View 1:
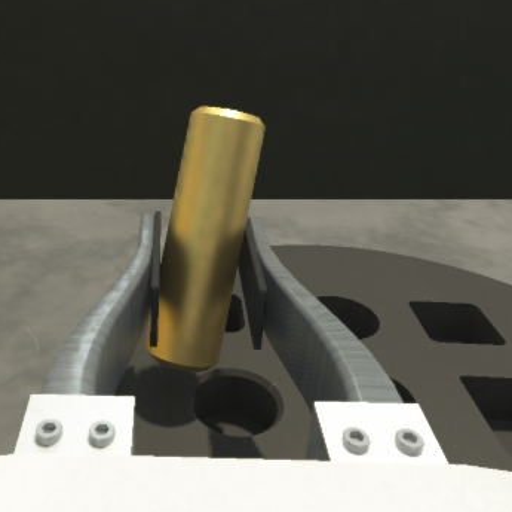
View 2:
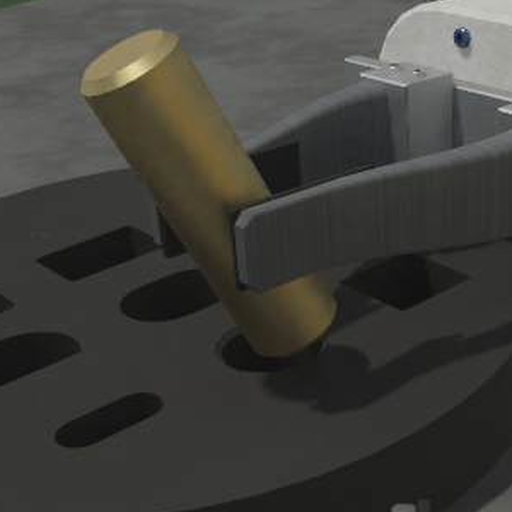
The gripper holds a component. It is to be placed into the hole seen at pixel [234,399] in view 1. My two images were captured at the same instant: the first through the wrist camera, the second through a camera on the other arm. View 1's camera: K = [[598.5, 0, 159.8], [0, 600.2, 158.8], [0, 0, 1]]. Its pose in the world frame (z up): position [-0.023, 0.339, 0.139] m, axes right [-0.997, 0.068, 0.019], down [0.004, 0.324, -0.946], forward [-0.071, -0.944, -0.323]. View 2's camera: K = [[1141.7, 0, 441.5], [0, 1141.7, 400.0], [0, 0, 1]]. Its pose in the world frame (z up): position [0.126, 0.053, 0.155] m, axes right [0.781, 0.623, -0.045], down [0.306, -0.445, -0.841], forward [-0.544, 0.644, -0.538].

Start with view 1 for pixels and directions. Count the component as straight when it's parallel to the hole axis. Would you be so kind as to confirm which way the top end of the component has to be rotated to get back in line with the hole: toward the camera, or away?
Toward
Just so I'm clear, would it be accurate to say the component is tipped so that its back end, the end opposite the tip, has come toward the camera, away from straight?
No
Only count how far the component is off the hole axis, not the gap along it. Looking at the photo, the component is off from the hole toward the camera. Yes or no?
No
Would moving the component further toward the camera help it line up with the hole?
Yes
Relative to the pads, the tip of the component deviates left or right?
left
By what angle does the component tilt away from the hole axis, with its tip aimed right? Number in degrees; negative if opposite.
-8
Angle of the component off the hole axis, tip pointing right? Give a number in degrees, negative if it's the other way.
-8
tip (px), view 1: (179, 359)
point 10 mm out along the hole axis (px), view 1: (236, 369)
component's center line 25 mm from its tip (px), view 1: (197, 270)
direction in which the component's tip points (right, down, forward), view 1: [-0.20, 0.98, -0.01]
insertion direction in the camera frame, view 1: [-0.02, 0.95, 0.32]
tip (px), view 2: (298, 330)
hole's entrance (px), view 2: (271, 343)
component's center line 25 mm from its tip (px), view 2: (241, 241)
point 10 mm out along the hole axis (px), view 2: (265, 305)
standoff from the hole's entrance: 10.1 mm
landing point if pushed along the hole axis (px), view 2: (303, 370)
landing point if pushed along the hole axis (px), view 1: (178, 390)
